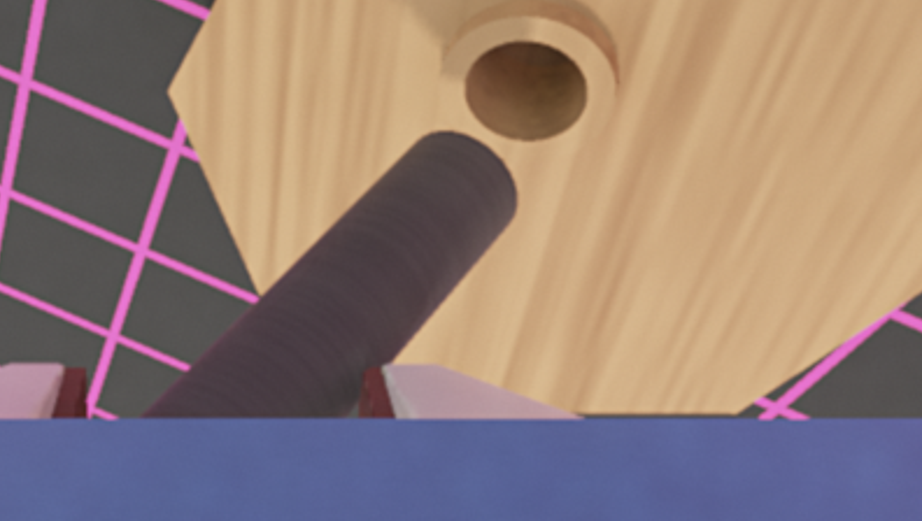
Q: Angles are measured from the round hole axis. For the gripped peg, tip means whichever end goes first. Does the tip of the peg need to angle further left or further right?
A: Further left
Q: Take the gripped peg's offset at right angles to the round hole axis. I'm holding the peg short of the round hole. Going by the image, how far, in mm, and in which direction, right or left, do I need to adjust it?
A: 5.0 mm, right
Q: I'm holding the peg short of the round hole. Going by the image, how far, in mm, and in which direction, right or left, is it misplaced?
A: 5.0 mm, left
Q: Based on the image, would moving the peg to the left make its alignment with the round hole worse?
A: Yes
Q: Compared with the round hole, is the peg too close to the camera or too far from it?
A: Too far
